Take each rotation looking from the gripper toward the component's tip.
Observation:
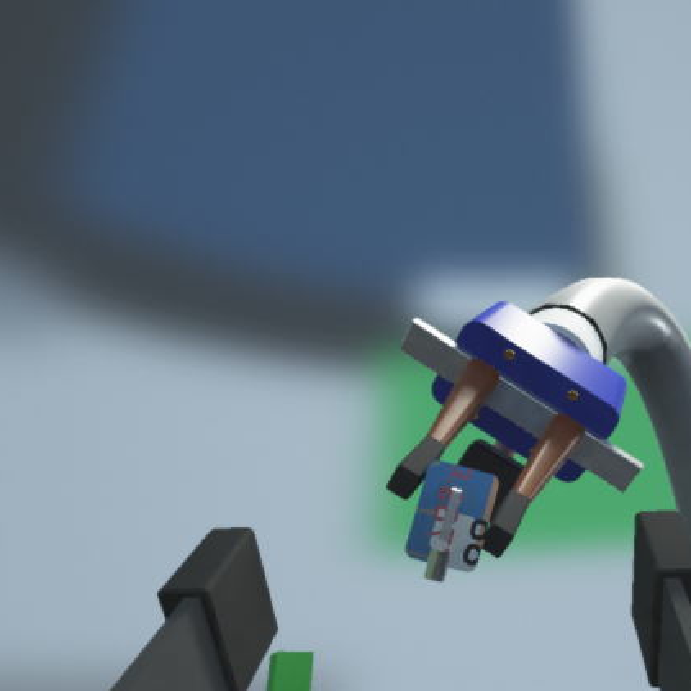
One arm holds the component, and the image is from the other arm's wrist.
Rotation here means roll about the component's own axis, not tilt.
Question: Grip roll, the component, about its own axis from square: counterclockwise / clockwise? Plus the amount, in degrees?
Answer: 17.3° clockwise

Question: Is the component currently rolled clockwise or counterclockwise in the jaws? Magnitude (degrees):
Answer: 17.3° clockwise
